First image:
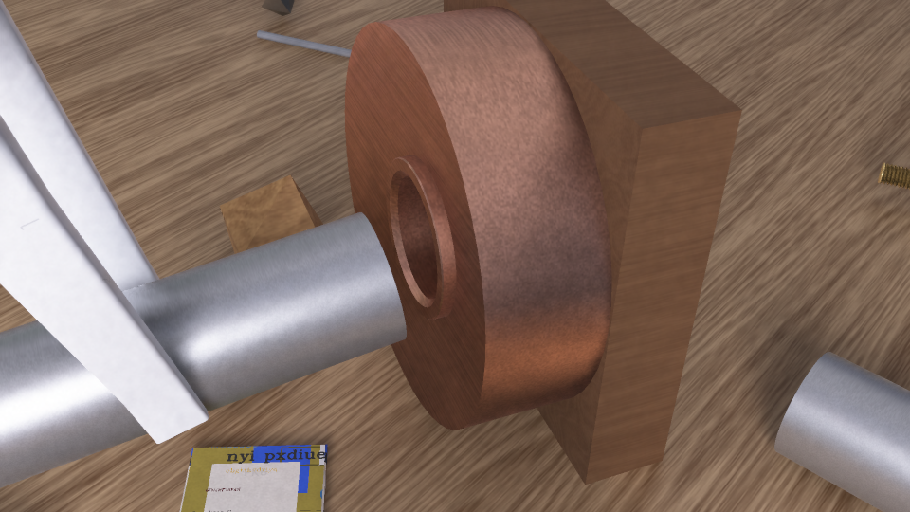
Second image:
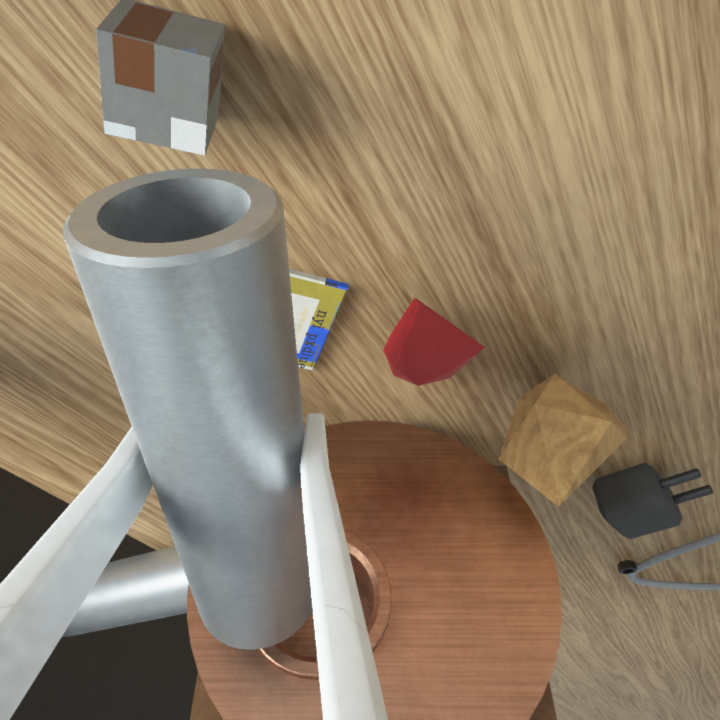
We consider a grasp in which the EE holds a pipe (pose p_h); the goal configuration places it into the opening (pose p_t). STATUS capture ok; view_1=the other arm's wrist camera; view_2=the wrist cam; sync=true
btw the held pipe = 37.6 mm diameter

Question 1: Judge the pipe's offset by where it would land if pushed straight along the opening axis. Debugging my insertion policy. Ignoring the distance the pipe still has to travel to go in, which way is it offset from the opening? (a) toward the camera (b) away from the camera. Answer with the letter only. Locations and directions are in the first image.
a
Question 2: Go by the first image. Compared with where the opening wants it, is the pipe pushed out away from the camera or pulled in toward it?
Pulled in
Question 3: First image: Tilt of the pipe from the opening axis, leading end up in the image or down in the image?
Up
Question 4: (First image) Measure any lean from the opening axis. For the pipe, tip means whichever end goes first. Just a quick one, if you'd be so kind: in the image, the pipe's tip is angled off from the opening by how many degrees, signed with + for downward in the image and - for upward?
-7°
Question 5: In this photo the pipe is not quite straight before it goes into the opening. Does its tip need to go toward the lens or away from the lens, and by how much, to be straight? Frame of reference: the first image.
Away from the lens, 5°
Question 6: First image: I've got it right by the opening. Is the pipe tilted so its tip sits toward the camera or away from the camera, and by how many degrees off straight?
Tip toward the camera, 5°
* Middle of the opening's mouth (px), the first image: (412, 239)
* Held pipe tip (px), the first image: (381, 276)
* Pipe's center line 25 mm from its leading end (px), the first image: (296, 306)
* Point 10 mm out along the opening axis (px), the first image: (380, 246)
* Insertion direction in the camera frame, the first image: [0.93, -0.21, 0.31]
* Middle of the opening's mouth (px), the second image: (318, 595)
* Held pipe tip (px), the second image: (258, 588)
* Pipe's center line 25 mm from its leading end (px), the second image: (248, 543)
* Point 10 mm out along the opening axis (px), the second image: (317, 583)
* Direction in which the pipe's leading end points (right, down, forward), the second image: [0.00, 0.77, 0.63]
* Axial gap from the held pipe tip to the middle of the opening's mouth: 15.5 mm
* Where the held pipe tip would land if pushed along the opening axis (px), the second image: (264, 606)
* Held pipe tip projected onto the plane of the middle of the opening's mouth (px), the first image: (433, 264)
